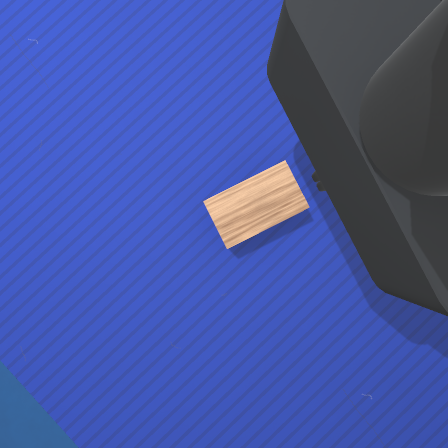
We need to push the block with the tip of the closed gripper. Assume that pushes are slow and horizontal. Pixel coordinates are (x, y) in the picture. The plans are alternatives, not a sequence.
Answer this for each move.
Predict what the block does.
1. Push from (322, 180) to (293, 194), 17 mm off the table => It slides along with almost no turn.
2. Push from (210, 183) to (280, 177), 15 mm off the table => It slides, and turns clockwise by about 15° (seen from above).
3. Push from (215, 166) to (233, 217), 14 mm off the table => It slides, and turns counterclockwise by about 35° (seen from above).
